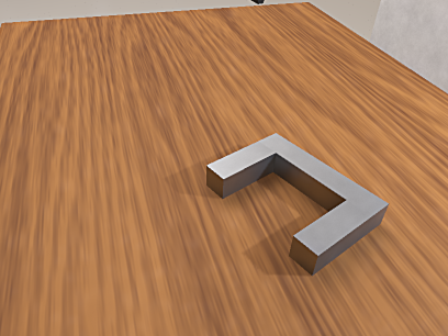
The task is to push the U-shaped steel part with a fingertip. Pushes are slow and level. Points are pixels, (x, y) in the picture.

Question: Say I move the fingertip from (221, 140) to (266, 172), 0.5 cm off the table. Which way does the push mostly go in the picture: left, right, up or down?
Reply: right

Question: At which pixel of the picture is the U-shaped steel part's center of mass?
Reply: (299, 189)

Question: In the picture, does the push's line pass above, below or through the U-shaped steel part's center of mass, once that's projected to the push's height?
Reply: Through it

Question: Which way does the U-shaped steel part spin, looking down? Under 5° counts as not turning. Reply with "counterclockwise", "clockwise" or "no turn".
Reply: no turn
